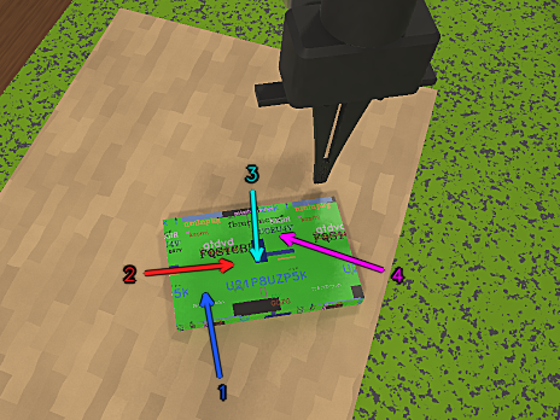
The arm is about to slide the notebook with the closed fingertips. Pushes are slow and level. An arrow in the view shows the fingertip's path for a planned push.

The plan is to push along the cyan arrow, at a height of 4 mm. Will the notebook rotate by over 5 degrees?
No.
